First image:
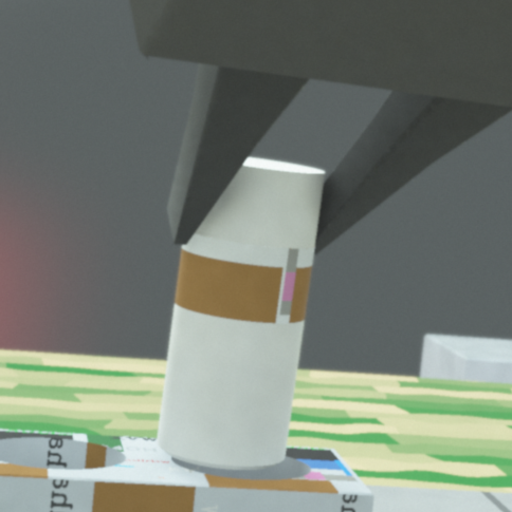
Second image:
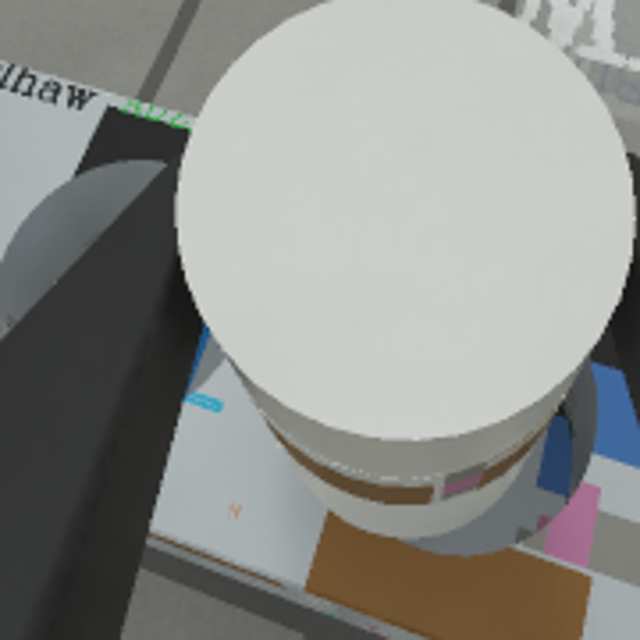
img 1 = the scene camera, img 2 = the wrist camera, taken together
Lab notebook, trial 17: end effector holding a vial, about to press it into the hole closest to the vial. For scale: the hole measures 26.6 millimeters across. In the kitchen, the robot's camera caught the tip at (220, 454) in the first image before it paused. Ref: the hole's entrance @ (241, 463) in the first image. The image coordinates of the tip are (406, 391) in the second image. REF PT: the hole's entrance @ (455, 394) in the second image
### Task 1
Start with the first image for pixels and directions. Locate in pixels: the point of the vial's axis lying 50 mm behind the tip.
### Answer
(255, 191)

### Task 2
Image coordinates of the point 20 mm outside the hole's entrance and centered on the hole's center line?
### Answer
(251, 359)

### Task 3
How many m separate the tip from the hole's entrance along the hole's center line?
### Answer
0.0019 m

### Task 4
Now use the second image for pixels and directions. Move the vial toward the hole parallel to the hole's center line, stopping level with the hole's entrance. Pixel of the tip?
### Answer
(406, 395)

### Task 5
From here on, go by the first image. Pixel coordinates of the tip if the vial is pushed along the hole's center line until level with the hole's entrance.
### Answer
(219, 464)

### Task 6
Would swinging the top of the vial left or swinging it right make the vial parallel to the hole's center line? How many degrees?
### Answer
left, 2 degrees

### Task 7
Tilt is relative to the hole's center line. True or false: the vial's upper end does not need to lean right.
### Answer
true

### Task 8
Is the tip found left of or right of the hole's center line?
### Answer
left

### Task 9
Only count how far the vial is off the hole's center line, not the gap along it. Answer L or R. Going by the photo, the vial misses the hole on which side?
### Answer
L

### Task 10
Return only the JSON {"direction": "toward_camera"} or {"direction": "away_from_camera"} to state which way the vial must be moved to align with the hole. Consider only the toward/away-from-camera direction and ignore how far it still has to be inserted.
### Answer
{"direction": "away_from_camera"}

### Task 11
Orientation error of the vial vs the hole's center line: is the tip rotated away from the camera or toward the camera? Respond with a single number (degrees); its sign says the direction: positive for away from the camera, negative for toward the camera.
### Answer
+2

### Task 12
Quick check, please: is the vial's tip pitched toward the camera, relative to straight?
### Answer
No

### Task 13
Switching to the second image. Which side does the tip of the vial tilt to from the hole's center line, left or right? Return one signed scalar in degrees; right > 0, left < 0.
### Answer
-1

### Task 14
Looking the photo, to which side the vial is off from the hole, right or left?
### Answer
Left
